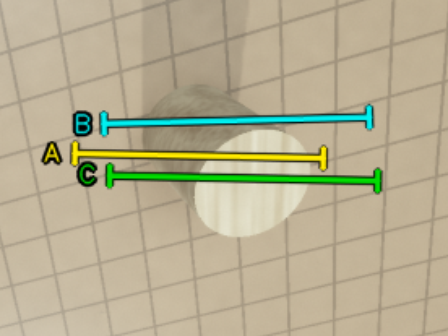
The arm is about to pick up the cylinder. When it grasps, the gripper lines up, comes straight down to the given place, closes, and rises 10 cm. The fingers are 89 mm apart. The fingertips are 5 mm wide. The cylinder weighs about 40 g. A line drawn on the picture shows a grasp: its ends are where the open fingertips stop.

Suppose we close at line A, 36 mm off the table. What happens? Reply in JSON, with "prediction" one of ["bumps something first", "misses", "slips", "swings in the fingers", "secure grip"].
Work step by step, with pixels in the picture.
Open fingertips: (74, 153) and (323, 158)
Way in: clear.
The fingers overlap it by 27 mm from their tips.
Width at the pads: 36 mm
Once gripped, the pads press on it head-on.
Weight: about 40 g
Center of mass: (217, 155), 1 mm horizontally from the middle of where it's gripped
The pads can hold that.
Answer: {"prediction": "secure grip"}
